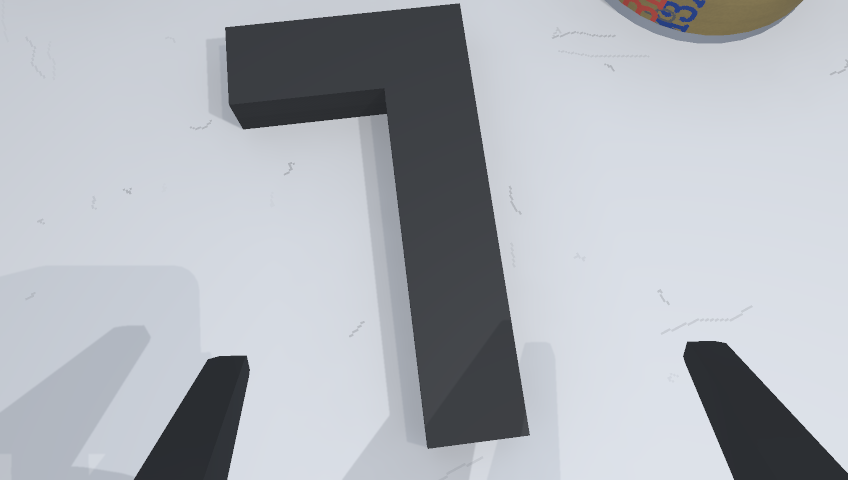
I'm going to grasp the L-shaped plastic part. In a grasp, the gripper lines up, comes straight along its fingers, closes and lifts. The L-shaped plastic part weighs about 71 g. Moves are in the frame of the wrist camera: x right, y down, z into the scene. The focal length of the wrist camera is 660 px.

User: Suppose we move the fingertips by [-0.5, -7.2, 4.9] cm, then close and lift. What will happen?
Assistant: The fingers miss it, and close on air.
